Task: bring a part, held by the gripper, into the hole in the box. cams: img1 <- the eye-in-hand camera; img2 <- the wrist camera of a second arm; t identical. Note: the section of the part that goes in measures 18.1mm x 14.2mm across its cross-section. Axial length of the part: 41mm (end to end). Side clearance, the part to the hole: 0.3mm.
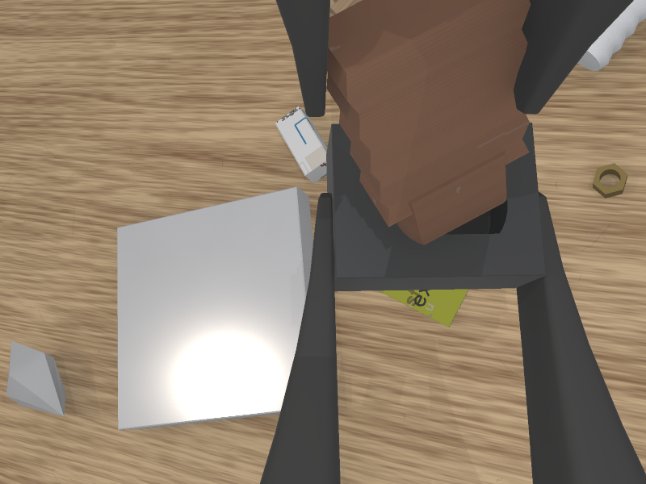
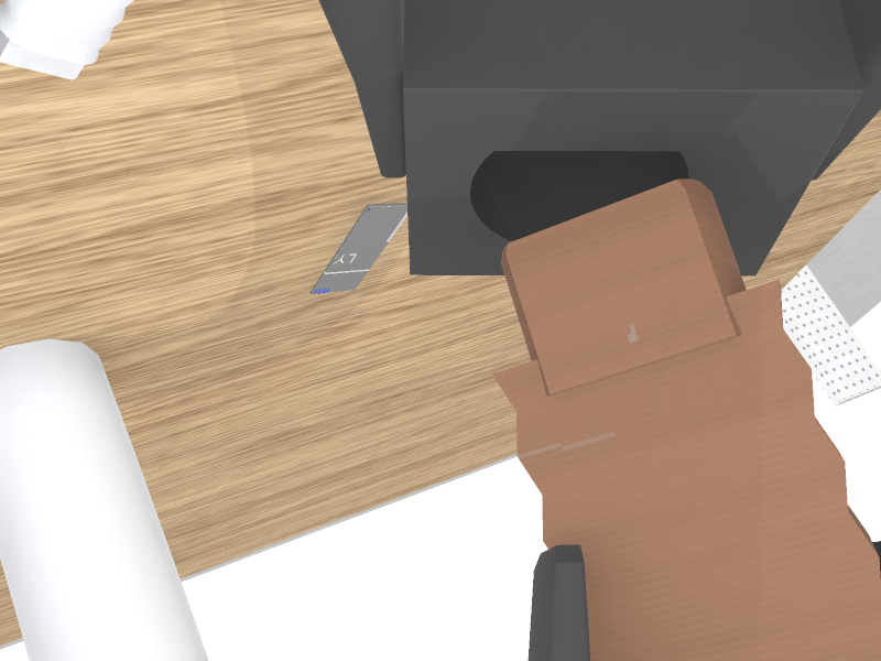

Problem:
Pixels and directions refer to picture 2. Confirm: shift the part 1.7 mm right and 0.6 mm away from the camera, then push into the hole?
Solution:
No. That move goes the wrong way. Swing the part's tail end 12° left and 22° towards the camera, pivoting on its tip. Roll it 25° clockwise, as seen from its tail end. Move the part 1.7 mm left and 0.6 mm away from the camera. Then guide it straight in.
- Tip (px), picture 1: (448, 201)
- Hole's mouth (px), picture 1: (452, 202)
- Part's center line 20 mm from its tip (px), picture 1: (434, 122)
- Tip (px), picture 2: (601, 221)
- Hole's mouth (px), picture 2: (577, 191)
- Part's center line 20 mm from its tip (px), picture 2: (678, 453)
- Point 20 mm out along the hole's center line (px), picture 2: (596, 404)
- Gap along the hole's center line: 3.8 mm
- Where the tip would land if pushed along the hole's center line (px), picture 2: (597, 185)
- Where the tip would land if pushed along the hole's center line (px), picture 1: (443, 207)

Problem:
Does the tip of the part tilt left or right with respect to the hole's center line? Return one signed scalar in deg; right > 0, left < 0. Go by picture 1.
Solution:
17
